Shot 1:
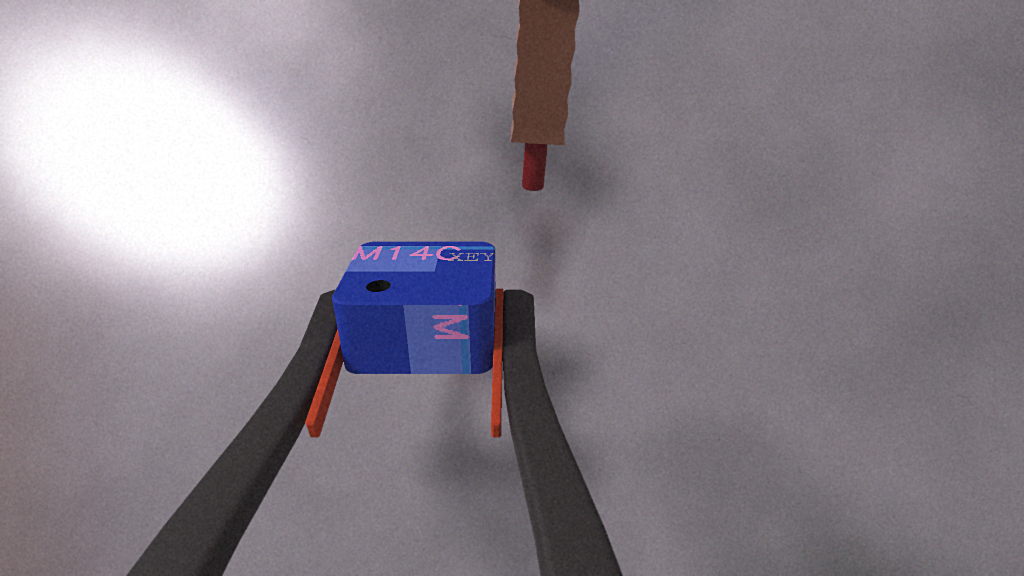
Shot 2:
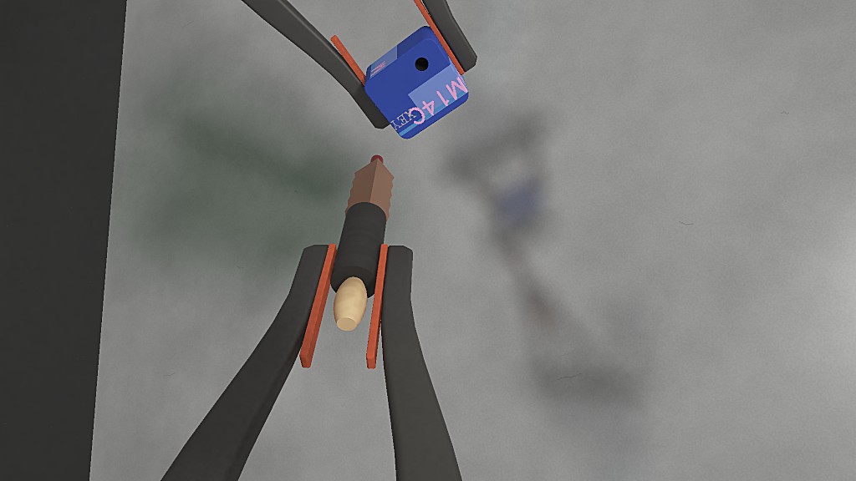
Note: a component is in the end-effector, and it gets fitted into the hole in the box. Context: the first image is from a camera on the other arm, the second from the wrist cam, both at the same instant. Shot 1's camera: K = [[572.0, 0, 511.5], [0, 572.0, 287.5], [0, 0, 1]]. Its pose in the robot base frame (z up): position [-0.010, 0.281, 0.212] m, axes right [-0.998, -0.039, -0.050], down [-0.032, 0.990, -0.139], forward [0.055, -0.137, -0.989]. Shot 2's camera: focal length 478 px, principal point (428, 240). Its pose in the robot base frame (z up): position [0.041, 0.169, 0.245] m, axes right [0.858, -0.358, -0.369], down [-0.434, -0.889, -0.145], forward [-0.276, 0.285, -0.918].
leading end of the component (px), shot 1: (532, 187)
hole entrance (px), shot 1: (378, 285)
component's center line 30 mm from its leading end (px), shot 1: (546, 18)
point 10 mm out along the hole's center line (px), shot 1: (371, 237)
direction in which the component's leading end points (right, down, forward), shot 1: [-0.06, 0.85, 0.52]
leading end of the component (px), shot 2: (377, 160)
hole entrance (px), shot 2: (421, 64)
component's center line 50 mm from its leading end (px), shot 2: (359, 253)
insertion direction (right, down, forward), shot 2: [-0.06, -0.61, 0.79]
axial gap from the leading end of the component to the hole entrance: 14.5 mm
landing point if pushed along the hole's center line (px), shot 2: (378, 141)
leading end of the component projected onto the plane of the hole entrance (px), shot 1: (531, 253)

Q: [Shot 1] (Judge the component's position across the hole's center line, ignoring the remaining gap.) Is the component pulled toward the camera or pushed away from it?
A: pushed

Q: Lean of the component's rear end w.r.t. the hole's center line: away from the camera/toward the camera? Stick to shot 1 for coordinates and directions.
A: toward

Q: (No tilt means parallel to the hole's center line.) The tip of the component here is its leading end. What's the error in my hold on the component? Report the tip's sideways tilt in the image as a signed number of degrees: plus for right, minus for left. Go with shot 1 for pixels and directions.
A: -3°

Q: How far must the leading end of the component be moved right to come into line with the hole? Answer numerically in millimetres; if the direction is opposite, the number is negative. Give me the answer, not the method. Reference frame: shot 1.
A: -30.4

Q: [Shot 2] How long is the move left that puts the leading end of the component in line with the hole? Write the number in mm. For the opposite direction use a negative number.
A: -15.8

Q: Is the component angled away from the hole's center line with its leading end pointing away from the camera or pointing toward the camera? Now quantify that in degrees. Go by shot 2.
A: toward, 1°

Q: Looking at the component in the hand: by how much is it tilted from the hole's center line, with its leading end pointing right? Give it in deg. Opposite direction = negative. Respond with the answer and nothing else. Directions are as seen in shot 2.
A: 4

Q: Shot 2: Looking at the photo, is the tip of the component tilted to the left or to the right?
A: To the right.
